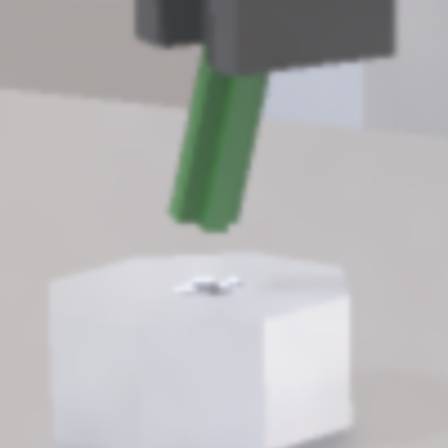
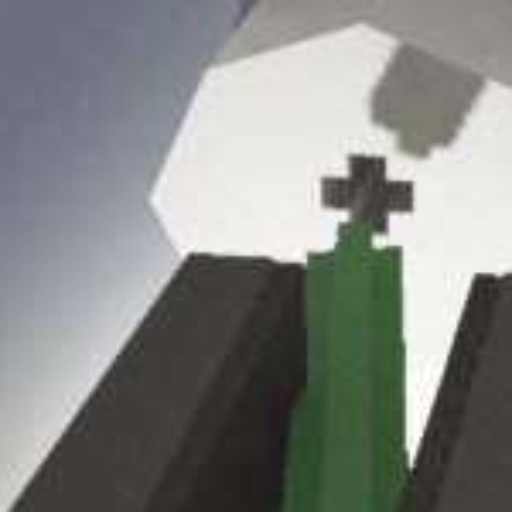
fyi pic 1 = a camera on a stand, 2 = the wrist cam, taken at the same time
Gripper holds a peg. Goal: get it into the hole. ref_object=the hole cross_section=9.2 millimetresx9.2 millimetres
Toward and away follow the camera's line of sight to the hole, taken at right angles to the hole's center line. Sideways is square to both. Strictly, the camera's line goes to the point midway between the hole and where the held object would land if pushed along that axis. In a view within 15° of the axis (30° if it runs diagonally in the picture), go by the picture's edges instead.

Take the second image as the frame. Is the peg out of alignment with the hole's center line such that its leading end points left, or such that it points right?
Left
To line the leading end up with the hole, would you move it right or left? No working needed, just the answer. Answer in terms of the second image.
Left
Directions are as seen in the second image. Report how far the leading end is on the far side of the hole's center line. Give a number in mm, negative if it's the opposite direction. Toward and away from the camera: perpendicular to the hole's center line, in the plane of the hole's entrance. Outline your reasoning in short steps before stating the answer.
The second image: leading end at [354, 264], hole at [367, 195]
The first image: leading end at [202, 218], hole at [212, 287]
Let g be the gap along the axis, d the offset away from the second image's camera, and s the offset to the right in the second image
s ≈ 1.6 mm
In the second image it looks 6.4 mm out along the axis: 0.57 g + 0.82 d - 0.01 s = 6.4
In the first image it looks 9.0 mm out along the axis: 0.97 g - 0.01 d - 0.23 s = 9.0
Solving: g = 9.7 mm, d = 1.1 mm
Answer: 1.1
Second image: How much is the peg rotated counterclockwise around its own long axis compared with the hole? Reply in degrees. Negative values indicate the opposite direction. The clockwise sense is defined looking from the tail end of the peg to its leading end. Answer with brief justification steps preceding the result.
Across its leading end, its midline runs from [306, 267] to [402, 261]
Matched to the hole, that would run from [306, 267] to [402, 261]
So it's rolled about 0°
Answer: 0
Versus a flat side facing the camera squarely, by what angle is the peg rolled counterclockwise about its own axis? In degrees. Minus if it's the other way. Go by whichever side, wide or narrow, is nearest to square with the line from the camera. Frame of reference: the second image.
1
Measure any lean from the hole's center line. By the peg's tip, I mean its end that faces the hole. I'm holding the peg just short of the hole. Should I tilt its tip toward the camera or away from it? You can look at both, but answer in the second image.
Toward the camera.
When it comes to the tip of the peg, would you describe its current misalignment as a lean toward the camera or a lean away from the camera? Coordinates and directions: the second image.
Away
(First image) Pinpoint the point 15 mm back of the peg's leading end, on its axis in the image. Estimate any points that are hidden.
[225, 112]
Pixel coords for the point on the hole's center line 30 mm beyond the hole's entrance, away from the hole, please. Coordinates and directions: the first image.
[206, 61]
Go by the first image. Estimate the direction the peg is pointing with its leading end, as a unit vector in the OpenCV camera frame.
[-0.17, 0.81, 0.57]
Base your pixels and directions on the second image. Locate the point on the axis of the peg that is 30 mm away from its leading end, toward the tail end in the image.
[349, 436]
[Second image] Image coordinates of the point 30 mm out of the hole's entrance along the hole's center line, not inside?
[277, 388]
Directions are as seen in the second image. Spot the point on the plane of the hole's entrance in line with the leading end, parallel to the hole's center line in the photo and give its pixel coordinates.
[379, 209]
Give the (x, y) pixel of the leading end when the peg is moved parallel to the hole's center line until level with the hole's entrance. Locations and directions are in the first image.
[205, 290]
